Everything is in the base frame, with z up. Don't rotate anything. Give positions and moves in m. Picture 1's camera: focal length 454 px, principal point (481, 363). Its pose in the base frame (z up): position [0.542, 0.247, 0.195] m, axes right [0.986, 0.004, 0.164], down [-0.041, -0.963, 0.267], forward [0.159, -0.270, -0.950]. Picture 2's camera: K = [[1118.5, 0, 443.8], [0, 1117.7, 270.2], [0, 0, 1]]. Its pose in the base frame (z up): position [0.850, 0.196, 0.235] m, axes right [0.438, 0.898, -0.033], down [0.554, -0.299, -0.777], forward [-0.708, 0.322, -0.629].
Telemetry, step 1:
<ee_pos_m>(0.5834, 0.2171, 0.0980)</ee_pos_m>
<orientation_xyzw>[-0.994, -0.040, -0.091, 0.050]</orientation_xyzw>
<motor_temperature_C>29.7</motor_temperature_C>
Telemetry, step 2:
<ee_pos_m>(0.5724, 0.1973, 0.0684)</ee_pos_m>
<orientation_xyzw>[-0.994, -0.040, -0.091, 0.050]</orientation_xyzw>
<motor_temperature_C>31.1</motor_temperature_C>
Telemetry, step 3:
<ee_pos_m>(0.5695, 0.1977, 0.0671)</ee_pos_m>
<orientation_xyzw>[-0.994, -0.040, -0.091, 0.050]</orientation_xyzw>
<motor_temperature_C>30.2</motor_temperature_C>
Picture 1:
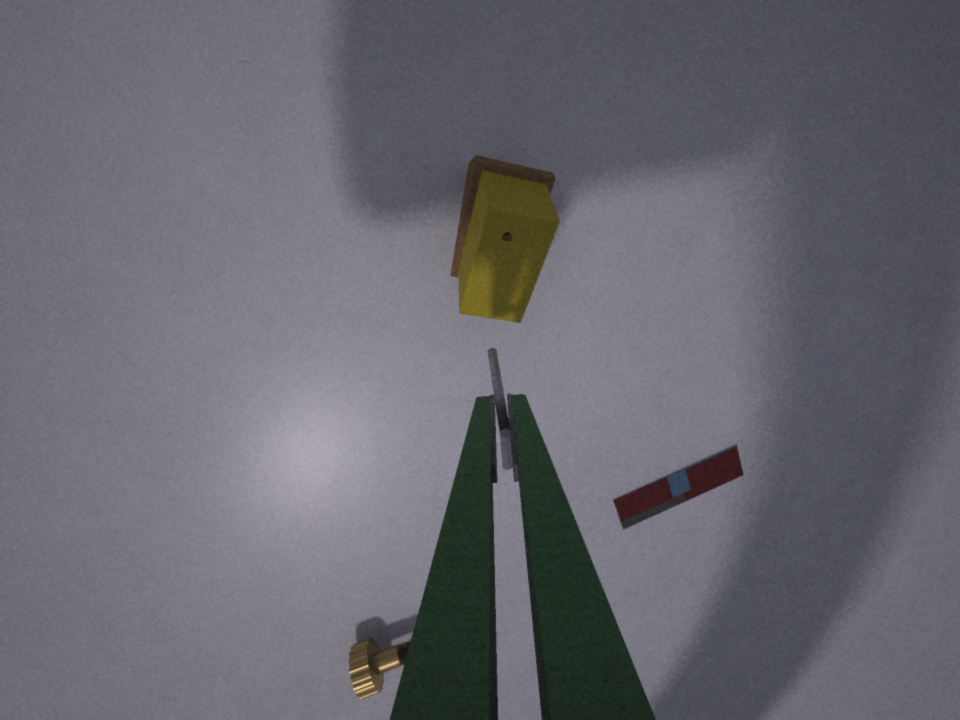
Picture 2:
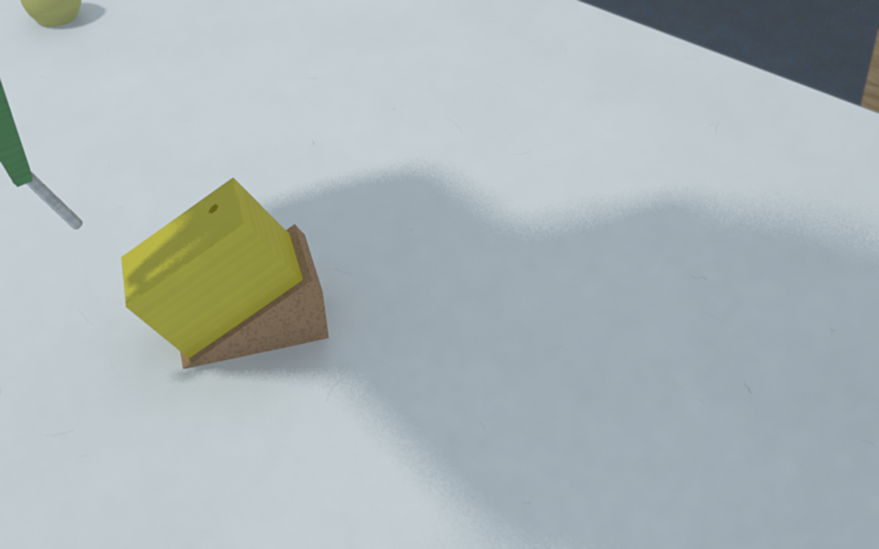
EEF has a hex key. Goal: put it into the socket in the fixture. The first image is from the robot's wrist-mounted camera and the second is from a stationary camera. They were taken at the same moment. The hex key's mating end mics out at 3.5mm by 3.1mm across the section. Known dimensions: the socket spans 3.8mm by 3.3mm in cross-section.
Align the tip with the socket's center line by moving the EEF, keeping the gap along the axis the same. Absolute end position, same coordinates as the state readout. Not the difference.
(0.5730, 0.2247, 0.0825)
